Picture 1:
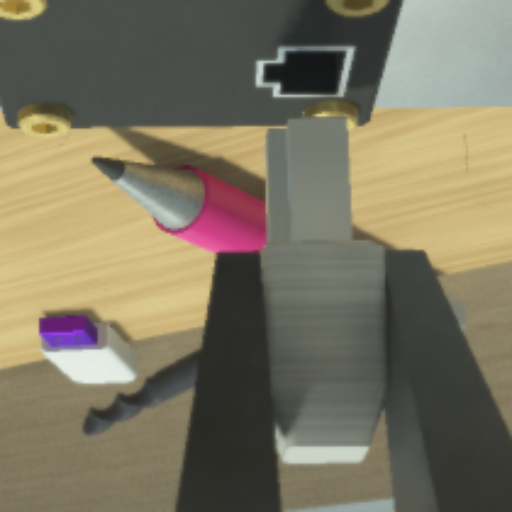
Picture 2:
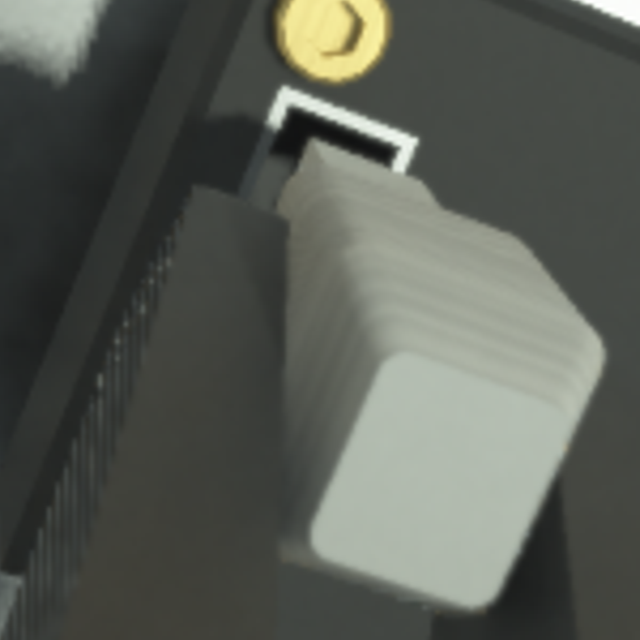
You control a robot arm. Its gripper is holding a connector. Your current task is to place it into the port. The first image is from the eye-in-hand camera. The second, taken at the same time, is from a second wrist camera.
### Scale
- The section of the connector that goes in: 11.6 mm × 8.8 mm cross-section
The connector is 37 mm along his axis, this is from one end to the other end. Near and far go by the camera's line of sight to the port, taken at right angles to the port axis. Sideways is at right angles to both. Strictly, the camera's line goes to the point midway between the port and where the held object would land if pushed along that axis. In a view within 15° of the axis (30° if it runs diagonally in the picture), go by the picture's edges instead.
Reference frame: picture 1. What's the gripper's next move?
It's lined up and straight, so guide it straight in.
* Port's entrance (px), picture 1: [312, 72]
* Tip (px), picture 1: [313, 136]
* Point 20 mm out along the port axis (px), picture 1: [318, 234]
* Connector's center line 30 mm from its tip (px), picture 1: [322, 391]
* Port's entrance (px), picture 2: [305, 220]
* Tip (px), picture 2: [324, 255]
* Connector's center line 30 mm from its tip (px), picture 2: [412, 428]
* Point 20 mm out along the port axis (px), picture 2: [353, 315]
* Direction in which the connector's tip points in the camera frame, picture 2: [-0.21, -0.25, 0.94]
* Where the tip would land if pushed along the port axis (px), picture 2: [307, 219]
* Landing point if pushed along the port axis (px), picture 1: [311, 72]
